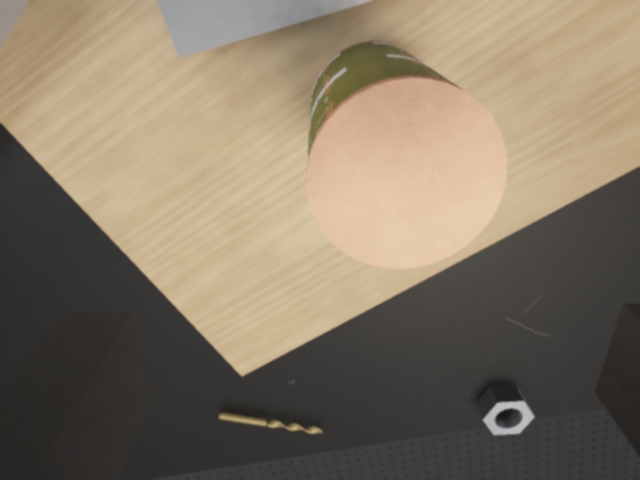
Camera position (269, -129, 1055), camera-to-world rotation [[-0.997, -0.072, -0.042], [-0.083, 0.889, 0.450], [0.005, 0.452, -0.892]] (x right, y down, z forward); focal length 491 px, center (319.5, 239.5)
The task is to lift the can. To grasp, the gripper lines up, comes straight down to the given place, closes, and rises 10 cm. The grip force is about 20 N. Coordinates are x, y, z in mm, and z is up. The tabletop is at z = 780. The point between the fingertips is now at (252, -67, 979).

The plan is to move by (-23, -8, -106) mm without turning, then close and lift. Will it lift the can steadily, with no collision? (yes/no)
yes
